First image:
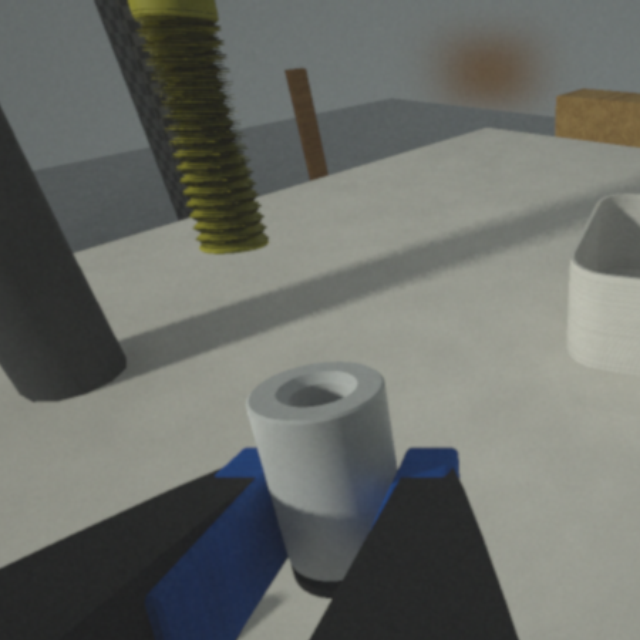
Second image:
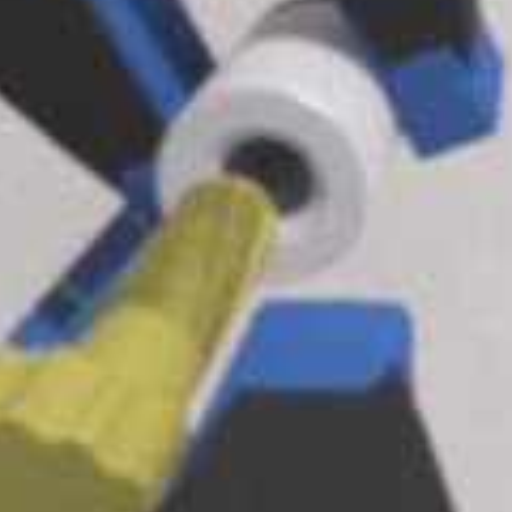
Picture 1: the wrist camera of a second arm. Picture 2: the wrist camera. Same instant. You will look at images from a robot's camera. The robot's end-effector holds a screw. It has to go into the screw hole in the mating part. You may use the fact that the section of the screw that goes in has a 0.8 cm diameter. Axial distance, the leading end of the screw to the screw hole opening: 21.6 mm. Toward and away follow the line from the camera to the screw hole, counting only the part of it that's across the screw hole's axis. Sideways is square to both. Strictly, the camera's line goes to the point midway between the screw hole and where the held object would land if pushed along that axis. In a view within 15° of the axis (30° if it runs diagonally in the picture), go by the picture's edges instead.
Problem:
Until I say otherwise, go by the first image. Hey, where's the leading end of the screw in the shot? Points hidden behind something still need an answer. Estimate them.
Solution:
(235, 246)
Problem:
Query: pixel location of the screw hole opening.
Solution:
(317, 388)
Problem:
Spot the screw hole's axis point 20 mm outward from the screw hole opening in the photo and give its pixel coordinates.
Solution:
(288, 251)
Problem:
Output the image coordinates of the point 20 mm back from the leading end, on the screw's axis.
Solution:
(186, 55)
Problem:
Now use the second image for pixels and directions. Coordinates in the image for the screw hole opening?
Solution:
(262, 187)
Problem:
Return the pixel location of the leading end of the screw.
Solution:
(227, 221)
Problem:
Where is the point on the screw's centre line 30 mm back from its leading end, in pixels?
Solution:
(106, 417)
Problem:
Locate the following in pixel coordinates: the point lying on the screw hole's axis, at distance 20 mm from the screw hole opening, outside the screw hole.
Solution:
(206, 280)
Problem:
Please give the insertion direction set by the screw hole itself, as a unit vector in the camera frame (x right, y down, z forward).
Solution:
[0.00, -0.33, 0.94]
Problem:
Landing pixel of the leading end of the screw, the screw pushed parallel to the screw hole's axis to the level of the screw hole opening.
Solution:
(285, 127)
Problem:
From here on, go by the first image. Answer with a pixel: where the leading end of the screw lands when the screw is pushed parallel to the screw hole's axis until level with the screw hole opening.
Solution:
(275, 402)
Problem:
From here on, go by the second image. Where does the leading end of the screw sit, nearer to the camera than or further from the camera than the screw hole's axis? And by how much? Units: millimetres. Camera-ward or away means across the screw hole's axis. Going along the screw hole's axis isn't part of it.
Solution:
Nearer, 6.1 mm
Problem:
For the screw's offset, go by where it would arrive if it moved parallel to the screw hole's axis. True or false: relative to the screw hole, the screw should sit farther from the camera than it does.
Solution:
True
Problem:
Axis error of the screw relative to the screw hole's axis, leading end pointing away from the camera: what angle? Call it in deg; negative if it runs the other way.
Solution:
0
